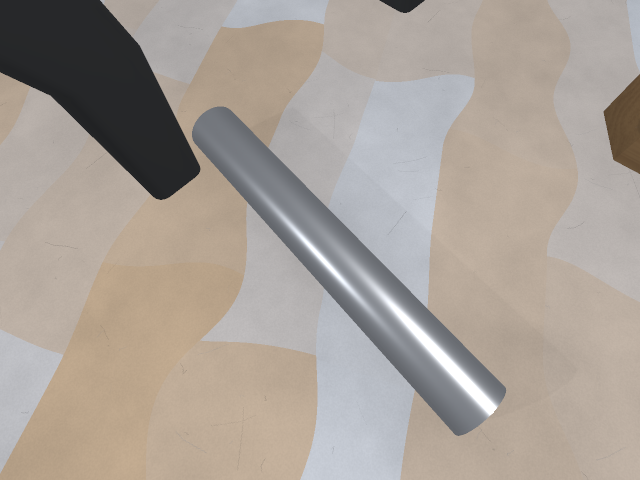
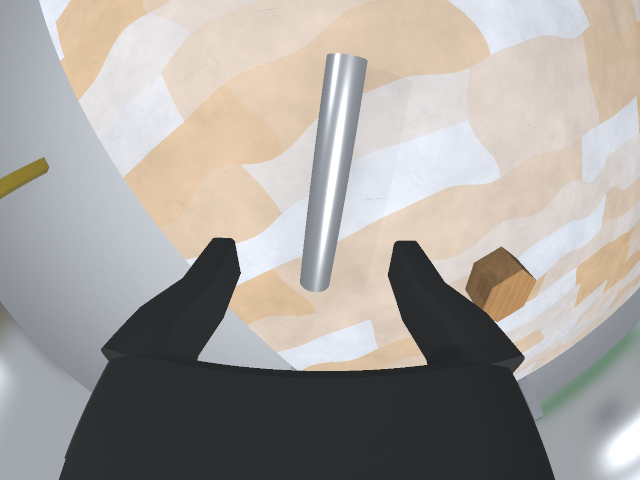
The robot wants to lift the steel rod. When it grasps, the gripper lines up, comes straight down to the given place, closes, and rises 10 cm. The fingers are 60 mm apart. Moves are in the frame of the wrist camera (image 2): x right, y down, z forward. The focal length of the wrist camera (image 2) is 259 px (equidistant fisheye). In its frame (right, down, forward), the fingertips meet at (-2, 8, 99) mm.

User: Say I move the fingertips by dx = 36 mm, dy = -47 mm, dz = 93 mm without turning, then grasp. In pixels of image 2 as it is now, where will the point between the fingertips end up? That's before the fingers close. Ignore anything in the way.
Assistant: (364, 188)

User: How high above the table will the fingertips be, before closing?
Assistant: 15 mm

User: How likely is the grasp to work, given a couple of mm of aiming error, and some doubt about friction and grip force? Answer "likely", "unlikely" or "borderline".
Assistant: unlikely

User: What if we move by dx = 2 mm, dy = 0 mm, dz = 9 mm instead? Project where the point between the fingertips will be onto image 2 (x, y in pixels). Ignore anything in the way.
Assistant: (320, 258)
